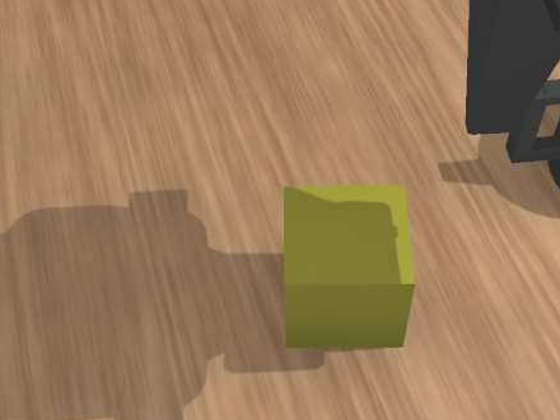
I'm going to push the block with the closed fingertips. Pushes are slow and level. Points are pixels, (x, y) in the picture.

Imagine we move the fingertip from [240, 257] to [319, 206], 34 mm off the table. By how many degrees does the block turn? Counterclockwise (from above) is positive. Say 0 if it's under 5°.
-36
